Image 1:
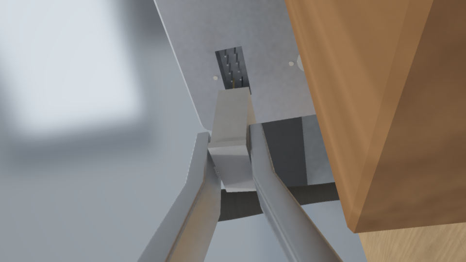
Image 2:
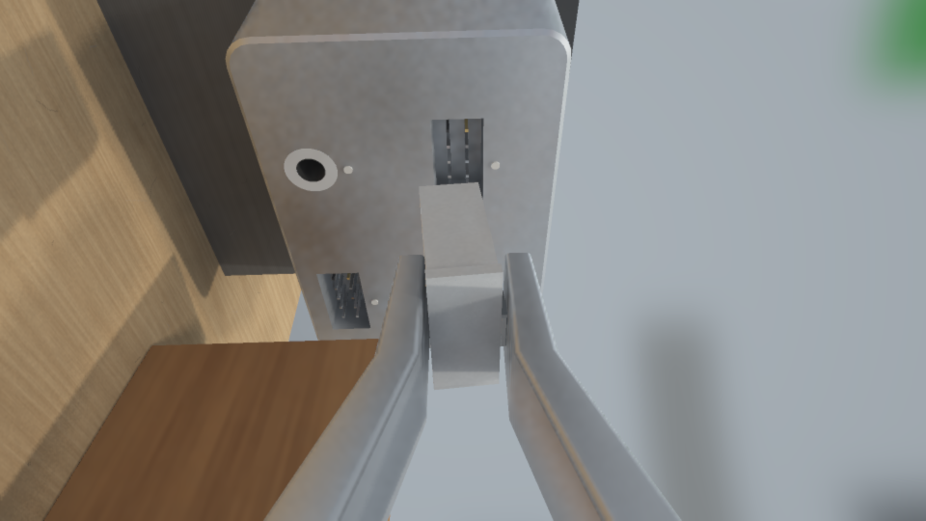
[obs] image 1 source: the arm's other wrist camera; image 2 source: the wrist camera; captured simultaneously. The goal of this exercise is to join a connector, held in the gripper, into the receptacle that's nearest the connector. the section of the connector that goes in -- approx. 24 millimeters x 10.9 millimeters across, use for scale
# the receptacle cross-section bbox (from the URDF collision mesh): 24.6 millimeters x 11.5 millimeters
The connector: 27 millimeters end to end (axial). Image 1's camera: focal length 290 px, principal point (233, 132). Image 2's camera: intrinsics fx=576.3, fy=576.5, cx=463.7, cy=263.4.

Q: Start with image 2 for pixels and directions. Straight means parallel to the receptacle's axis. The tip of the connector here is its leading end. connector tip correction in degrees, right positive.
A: 5
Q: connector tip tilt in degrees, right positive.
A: -5
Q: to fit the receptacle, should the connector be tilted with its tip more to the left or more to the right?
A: right
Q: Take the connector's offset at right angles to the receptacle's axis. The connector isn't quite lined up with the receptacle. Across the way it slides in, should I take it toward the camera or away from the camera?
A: away
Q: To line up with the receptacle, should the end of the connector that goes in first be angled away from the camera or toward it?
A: toward
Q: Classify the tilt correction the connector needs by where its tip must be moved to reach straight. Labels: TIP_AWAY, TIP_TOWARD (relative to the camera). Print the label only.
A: TIP_TOWARD
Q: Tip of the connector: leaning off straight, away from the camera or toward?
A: Away
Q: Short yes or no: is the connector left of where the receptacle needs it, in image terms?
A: Yes
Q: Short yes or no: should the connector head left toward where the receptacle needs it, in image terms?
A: No
